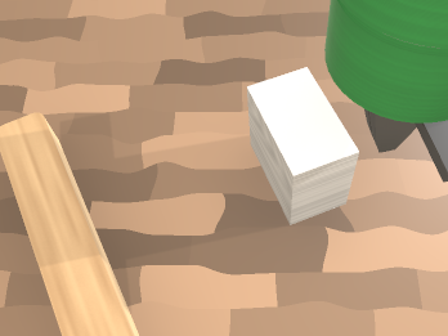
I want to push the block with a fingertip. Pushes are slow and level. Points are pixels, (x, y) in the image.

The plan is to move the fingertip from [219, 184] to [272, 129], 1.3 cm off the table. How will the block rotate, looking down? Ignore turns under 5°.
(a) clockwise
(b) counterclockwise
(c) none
a
